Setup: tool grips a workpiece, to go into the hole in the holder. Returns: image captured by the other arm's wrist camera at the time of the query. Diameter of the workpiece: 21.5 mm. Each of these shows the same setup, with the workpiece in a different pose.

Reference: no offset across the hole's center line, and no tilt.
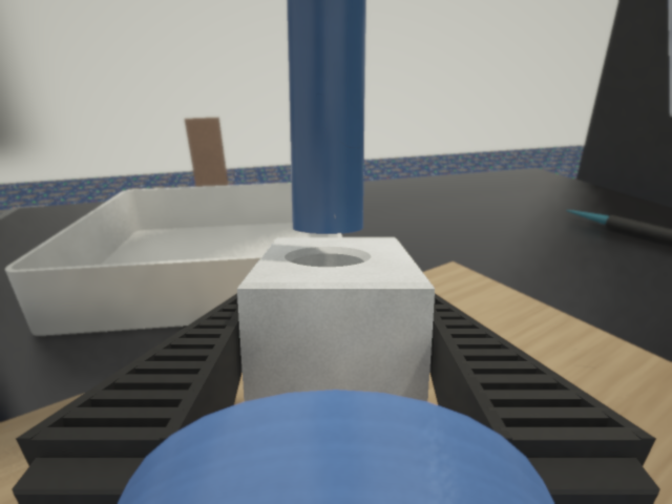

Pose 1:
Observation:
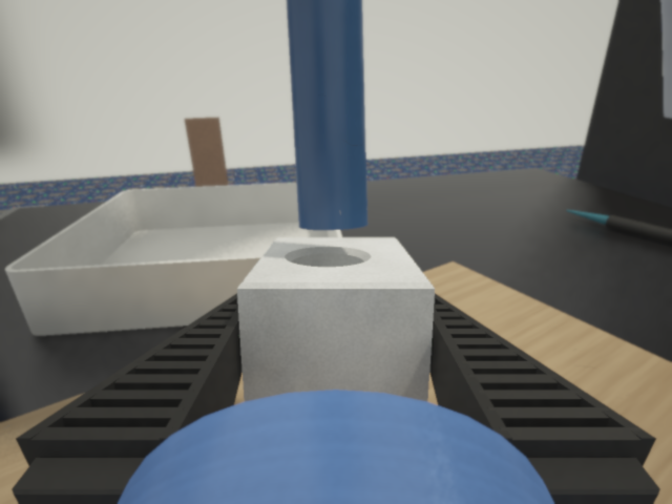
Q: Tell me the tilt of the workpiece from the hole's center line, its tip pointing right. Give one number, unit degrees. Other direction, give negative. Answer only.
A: 2.2
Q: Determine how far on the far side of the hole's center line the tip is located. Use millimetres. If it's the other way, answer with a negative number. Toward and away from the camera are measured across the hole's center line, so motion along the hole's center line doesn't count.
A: 2.8
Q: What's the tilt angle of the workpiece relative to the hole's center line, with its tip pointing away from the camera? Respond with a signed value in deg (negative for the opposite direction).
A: -2.1
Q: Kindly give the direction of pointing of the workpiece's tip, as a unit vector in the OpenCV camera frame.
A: [0.04, 0.98, 0.19]

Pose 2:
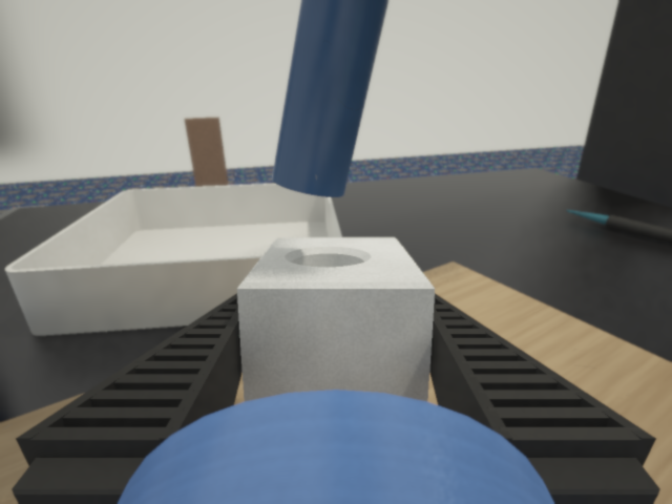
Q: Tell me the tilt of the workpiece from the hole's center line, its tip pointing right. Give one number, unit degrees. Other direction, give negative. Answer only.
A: -12.2
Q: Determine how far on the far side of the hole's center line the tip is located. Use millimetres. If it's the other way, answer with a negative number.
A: -1.9
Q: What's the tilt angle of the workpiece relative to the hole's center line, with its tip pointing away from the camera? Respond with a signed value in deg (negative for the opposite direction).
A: 7.5
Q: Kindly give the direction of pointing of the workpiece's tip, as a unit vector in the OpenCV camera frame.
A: [-0.22, 0.92, 0.34]

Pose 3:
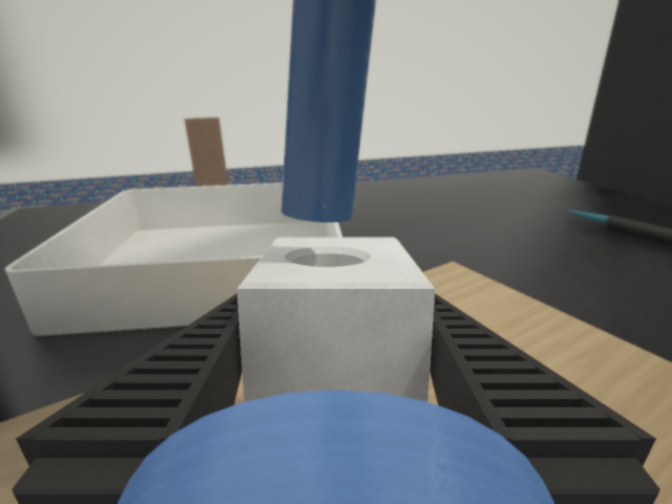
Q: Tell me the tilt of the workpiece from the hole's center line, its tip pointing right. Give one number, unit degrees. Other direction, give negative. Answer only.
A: -5.4
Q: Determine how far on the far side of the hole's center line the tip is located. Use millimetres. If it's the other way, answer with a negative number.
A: -0.2
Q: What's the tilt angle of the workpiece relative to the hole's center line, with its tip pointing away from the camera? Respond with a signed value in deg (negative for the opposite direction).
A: 4.7
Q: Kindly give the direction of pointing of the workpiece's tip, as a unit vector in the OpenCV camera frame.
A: [-0.10, 0.95, 0.30]

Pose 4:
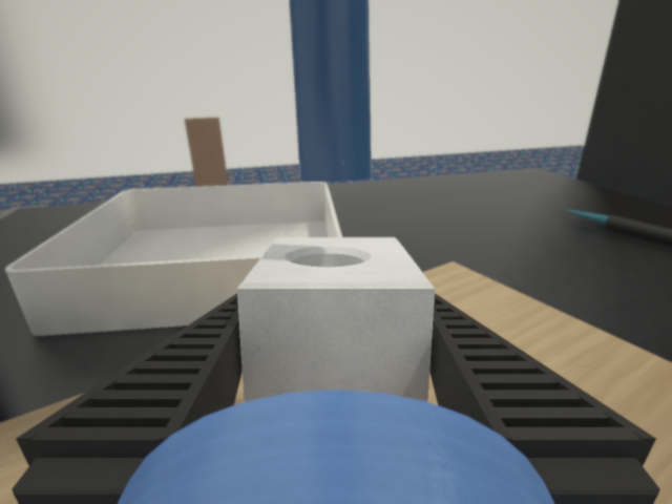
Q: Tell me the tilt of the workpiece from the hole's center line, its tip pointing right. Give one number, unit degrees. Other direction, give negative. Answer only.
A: 2.2
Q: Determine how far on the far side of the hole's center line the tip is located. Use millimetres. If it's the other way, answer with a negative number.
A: 0.9
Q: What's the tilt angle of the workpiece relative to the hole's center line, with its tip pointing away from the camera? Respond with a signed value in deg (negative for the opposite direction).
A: 1.8
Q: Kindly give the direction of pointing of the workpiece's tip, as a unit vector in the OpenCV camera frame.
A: [0.04, 0.96, 0.26]

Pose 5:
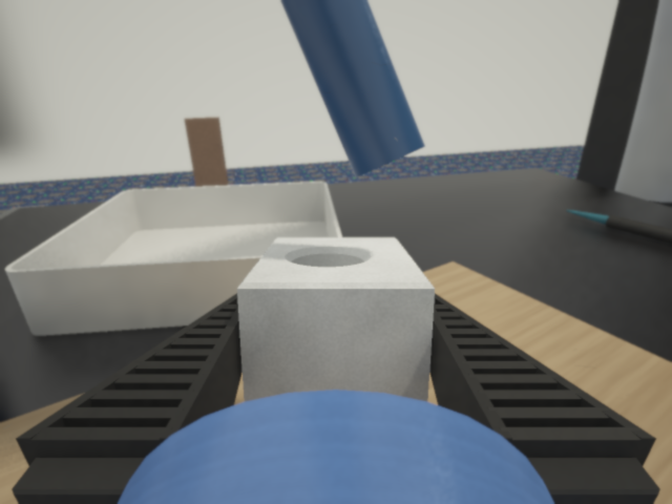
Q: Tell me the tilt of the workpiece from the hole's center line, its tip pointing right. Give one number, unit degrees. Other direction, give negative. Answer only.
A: 24.1
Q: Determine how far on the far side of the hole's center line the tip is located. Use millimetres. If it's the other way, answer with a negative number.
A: -0.8
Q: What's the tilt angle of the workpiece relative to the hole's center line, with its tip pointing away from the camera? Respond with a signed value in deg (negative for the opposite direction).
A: -2.5
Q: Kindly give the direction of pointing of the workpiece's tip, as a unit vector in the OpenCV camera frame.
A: [0.41, 0.90, 0.15]

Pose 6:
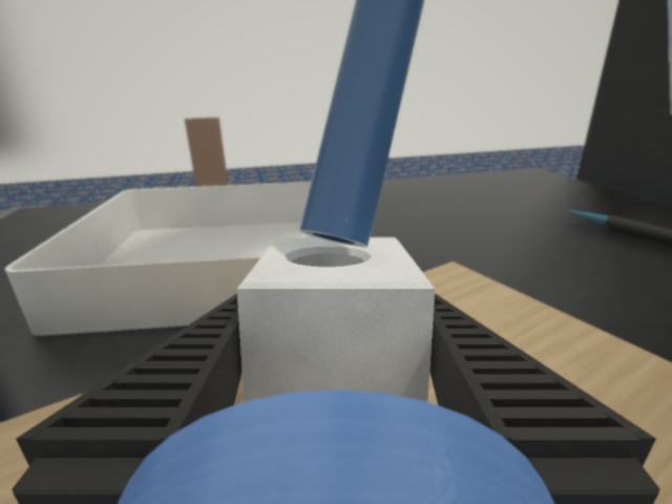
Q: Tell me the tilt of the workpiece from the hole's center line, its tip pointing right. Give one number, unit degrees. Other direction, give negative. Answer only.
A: -13.5
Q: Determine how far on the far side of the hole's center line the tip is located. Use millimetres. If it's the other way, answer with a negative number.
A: -1.0
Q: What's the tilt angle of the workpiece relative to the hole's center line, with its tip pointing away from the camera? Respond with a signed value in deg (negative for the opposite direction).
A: -16.9
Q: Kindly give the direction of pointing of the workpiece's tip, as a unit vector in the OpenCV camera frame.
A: [-0.23, 0.97, -0.07]

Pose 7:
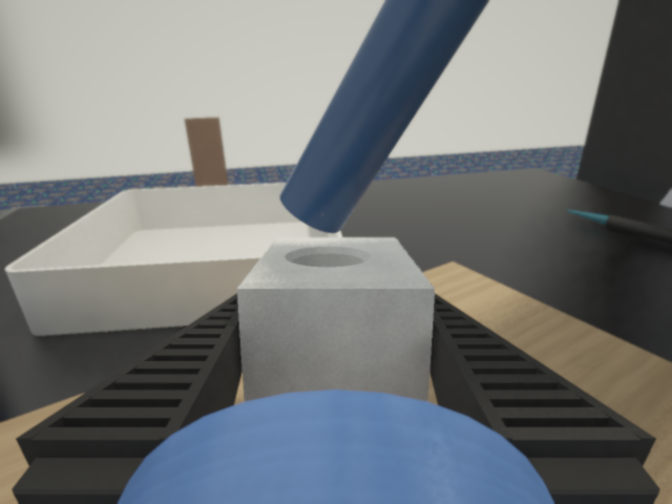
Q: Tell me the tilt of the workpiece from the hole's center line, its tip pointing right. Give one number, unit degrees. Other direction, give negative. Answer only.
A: -29.5
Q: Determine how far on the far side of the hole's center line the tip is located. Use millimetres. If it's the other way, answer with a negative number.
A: 2.3
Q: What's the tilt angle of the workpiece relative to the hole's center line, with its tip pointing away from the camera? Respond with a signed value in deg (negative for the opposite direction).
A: 16.9
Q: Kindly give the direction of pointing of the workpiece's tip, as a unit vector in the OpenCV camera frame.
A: [-0.50, 0.76, 0.42]
